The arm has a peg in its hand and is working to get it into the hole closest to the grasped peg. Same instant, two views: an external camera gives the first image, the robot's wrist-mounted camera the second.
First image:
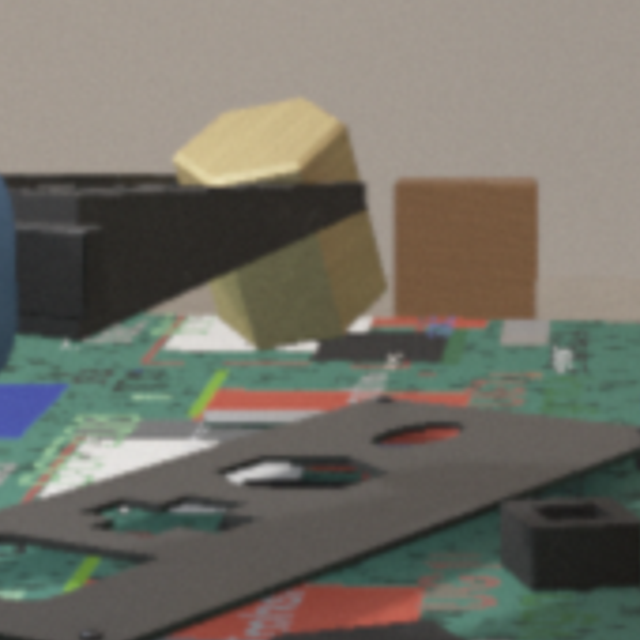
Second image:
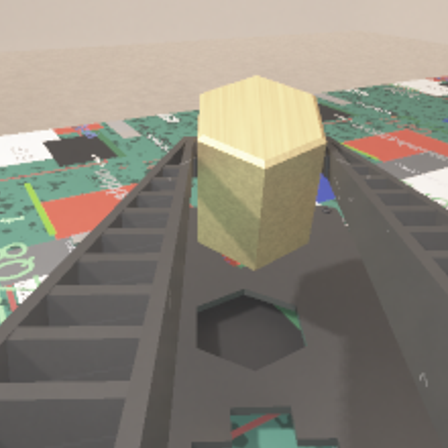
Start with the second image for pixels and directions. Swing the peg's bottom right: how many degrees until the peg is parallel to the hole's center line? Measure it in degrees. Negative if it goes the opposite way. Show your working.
Bottom at (251, 219)
30 mm back along its center line: (257, 145)
If it were straight, that would be at (254, 122)
The difference has a component of 4.1 px right
At about 3.61 px/mm, that's 4.1 / 3.61 = 1.1 mm
Its top leans asin(1.1 / 30) = 2° that way, so its bottom points left
Answer: 2
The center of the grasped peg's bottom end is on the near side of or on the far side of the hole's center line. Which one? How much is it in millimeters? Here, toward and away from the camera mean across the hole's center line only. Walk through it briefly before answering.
The second image: bottom at (251, 219), hole at (249, 325)
The first image: bottom at (304, 309), hole at (301, 471)
Let g be the gap along the axis, d the offset away from the second image's camera, and s the offset to the right in the second image
s ≈ -0.3 mm
In the second image it looks 28.3 mm out along the axis: 0.8 g + 0.6 d = 28.3
In the first image it looks 0.8 mm across the axis (right is positive): 0.64 d + 0.77 s = 0.8
Solving: g = 34.2 mm, d = 1.6 mm
Answer: far side, 1.6 mm
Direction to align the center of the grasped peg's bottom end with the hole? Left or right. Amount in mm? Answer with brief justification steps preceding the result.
Bottom at (251, 219), hole at (249, 325)
Gap along the axis ≈ 34.2 mm
Pushed straight in, it lands at (248, 321)
Its miss has a component of 0.9 px left
Scale that way ≈ 3.25 px/mm
Offset = 0.9 / 3.25 = 0.3 mm
Answer: right, 0.3 mm
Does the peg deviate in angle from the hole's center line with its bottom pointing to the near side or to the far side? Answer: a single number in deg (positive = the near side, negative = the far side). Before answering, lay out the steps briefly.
If it were straight, the peg would be seen about 63° from end-on
It's seen about 39° from end-on
Its top leans 63 - 39 = 24° to the near side, so its bottom points to the far side
Answer: -24
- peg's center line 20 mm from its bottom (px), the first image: (282, 226)
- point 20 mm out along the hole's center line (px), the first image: (301, 377)
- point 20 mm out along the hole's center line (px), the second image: (250, 265)
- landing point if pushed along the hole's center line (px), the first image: (305, 470)
